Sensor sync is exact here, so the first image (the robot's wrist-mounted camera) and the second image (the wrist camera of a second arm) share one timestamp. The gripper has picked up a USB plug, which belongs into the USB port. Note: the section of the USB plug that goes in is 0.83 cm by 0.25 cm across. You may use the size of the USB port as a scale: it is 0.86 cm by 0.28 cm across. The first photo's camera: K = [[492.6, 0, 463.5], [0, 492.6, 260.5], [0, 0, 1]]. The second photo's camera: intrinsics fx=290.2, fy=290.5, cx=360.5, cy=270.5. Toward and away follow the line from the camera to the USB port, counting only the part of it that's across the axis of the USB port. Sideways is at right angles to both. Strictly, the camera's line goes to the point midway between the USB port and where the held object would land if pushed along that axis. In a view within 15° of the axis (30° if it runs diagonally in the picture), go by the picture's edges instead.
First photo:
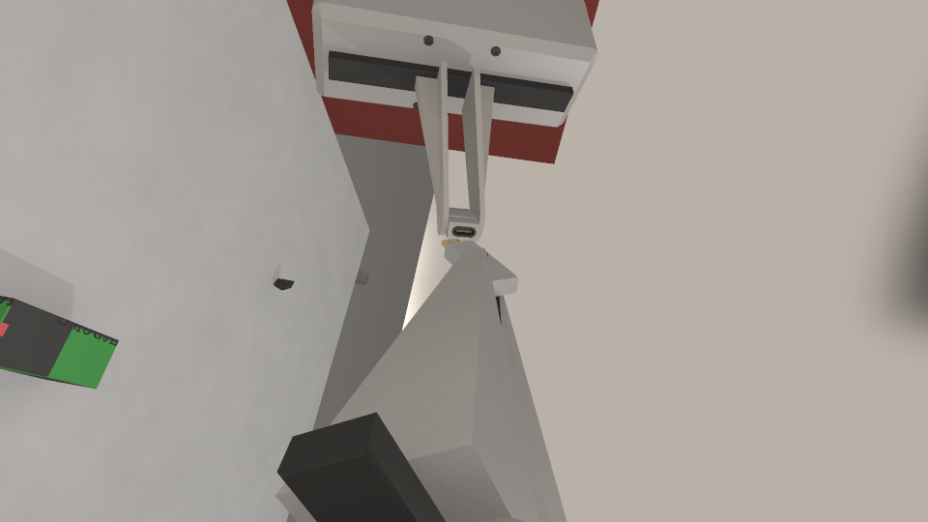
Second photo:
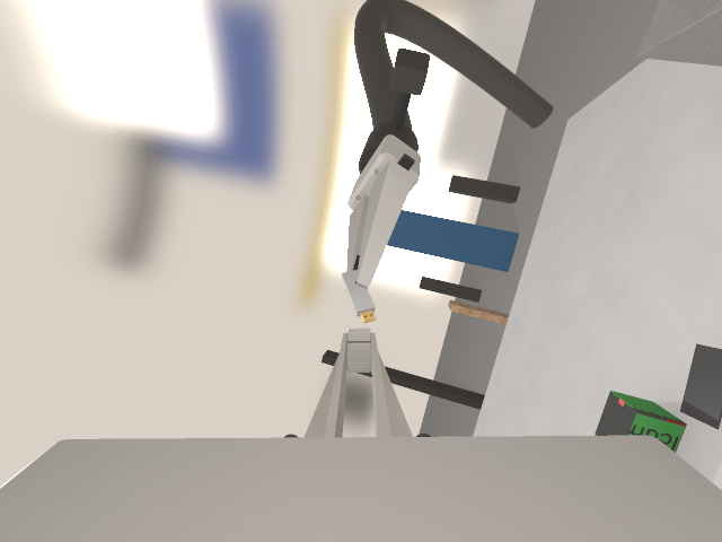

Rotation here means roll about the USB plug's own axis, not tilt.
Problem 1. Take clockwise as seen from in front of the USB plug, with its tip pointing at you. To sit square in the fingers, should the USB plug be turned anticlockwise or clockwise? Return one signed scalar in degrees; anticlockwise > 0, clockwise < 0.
-25.3

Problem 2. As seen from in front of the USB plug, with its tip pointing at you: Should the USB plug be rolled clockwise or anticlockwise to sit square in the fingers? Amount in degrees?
clockwise, 25.3°

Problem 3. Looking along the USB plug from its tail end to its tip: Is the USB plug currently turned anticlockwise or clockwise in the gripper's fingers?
clockwise

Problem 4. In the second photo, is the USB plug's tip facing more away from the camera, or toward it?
toward

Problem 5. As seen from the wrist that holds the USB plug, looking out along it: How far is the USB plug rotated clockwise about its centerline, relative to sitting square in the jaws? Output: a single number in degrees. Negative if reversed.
25.3

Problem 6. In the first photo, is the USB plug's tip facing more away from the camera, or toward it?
away
